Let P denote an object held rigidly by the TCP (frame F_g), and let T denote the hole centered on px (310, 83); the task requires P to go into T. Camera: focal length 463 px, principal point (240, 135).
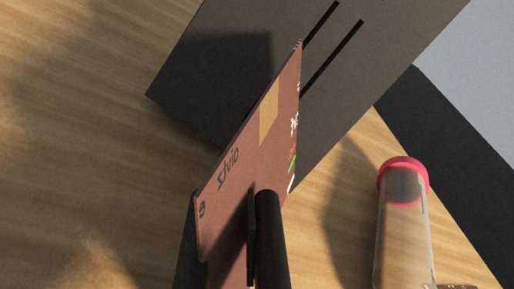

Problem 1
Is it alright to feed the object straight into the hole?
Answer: No. Tilt the object's rear end 10° right and 4° closer to the camera, pivoting on its tip. Turn it 34° clockwise, as seen from its rear end. Shift the object 4 mm right and 9 mm closer to the camera. Then push it straight in.
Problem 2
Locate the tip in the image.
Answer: (296, 113)
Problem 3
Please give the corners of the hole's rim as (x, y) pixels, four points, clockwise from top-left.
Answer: (359, 19), (363, 23), (267, 137), (264, 135)
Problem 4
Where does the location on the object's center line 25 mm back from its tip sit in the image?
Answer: (279, 150)
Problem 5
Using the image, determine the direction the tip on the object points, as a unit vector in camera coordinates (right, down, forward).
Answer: [0.32, -0.48, 0.82]
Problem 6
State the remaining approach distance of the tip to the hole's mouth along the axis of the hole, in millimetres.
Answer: 8 mm
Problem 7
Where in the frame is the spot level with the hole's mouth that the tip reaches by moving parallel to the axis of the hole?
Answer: (297, 105)
